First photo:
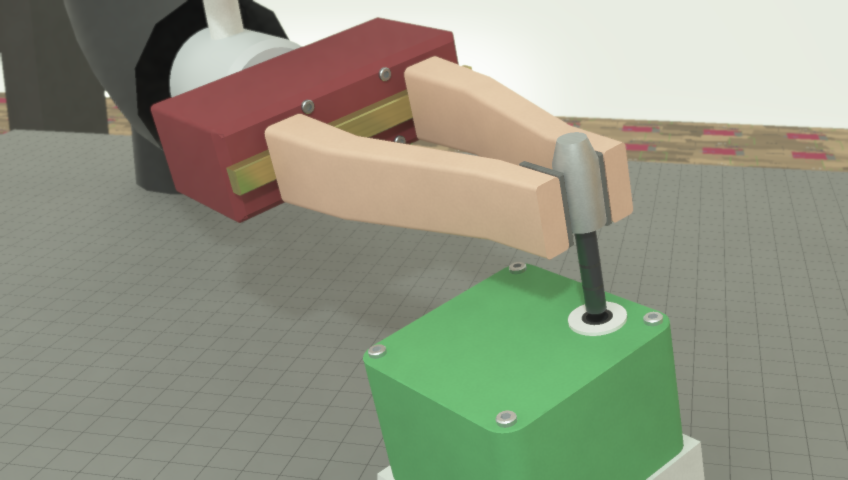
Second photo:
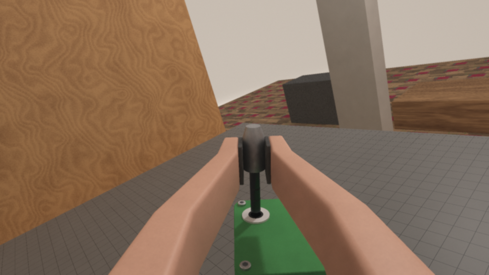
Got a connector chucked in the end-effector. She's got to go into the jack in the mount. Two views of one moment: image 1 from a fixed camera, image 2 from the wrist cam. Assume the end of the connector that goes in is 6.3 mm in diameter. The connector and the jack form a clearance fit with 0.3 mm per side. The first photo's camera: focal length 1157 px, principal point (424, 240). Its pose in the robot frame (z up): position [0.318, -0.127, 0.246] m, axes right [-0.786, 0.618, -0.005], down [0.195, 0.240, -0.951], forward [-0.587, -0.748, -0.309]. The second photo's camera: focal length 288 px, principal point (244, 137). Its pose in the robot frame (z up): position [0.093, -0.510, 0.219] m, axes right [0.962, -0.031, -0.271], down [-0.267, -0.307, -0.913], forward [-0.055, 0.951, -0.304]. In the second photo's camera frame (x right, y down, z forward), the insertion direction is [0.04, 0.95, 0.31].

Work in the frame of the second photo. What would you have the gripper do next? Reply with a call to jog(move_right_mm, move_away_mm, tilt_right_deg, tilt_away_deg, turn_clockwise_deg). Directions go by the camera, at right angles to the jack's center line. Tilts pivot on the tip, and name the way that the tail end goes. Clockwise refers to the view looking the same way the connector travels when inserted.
jog(0.0, -0.1, 0, 0, 0)
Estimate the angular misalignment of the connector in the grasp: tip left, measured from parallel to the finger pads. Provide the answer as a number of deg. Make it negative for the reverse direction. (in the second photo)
0
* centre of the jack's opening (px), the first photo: (597, 316)
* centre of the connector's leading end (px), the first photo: (596, 311)
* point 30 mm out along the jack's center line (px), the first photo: (584, 228)
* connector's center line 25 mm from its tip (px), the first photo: (586, 238)
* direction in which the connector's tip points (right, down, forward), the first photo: [0.19, 0.88, 0.44]
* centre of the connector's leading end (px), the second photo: (255, 211)
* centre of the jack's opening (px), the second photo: (255, 214)
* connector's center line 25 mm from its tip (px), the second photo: (254, 175)
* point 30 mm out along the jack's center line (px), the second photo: (254, 171)
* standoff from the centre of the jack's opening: 2.0 mm
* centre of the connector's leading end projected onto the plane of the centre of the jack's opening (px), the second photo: (255, 214)
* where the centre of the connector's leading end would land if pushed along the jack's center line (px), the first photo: (597, 316)
